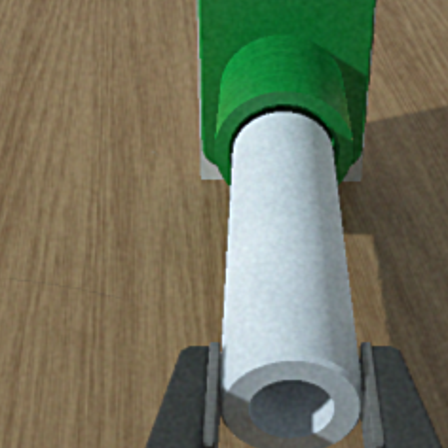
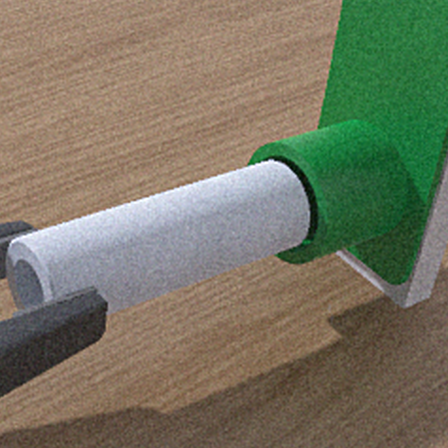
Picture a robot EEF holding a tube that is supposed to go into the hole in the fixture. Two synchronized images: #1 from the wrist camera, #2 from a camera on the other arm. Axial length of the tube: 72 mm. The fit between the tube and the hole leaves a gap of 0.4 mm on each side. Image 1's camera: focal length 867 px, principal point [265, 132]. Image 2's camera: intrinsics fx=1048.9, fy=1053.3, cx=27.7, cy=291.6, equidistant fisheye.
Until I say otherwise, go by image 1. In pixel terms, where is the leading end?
[282, 155]
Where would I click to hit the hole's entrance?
[283, 152]
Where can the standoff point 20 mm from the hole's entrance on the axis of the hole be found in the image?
[285, 203]
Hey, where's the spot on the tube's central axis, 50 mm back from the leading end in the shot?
[287, 309]
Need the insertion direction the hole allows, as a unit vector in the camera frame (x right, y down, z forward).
[0.00, -0.52, 0.86]
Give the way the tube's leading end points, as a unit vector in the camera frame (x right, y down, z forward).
[0.00, -0.52, 0.85]
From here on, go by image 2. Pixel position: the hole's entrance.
[284, 204]
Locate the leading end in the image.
[279, 204]
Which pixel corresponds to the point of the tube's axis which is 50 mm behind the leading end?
[114, 259]
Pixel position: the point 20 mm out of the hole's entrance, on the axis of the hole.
[223, 224]
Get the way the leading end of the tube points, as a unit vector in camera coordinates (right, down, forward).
[0.87, -0.29, 0.40]
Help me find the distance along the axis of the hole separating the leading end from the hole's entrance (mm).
1.6 mm
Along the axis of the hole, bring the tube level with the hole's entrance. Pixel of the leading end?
[283, 202]
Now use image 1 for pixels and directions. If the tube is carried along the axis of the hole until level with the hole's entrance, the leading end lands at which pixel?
[282, 151]
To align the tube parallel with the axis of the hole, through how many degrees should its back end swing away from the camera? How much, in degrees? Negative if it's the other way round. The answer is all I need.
-0.3
